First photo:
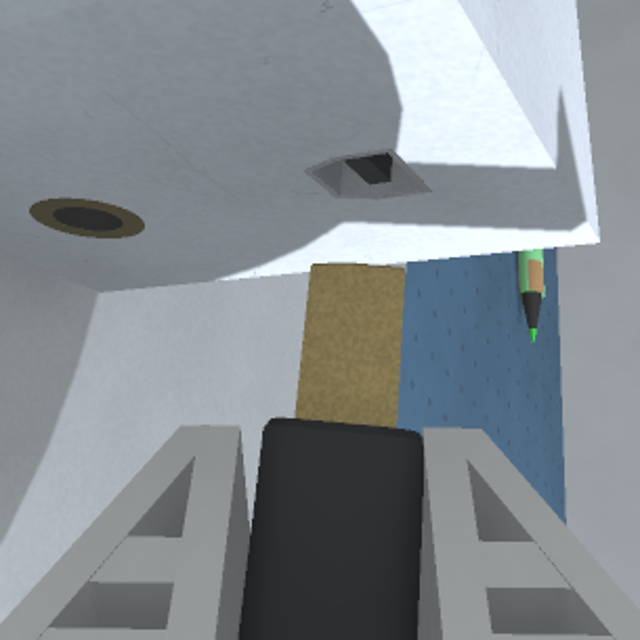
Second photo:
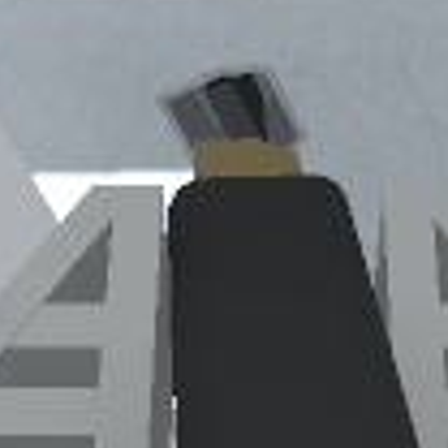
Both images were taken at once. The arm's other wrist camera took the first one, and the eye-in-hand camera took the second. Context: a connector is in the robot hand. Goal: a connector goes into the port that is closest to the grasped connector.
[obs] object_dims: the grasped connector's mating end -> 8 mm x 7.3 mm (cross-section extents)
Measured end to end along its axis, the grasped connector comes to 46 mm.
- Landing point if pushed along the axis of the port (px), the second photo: [243, 138]
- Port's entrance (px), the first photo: [365, 178]
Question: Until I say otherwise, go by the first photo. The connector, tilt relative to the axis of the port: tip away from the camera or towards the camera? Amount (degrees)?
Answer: Towards, 1°
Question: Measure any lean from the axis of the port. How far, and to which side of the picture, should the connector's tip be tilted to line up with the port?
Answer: 2° to the left
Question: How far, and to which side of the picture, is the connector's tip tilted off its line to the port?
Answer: 2° to the right
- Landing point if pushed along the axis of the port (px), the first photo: [360, 173]
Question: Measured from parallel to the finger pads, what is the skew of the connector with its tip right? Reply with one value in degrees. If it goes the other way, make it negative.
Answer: 5
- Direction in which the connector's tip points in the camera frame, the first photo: [0.09, -0.90, 0.43]
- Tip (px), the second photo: [245, 190]
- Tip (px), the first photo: [356, 276]
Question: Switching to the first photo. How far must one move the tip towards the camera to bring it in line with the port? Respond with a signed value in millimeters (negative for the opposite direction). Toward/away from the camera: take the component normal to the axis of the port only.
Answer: -1
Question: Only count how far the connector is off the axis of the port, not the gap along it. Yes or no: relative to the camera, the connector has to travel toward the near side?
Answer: No
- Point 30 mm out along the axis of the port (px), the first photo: [352, 565]
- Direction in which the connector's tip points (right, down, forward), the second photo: [-0.08, -0.36, 0.93]
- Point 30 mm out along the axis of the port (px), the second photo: [245, 324]
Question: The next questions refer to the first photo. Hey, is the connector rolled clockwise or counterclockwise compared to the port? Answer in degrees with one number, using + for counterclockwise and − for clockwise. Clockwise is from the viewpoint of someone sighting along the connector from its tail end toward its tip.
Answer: -26
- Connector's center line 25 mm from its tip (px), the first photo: [327, 632]
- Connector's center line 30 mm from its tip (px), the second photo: [281, 415]
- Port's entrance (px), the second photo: [236, 126]
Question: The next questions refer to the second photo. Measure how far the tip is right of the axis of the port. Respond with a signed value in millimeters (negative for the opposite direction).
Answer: 0
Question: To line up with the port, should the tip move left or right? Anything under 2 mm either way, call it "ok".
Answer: ok
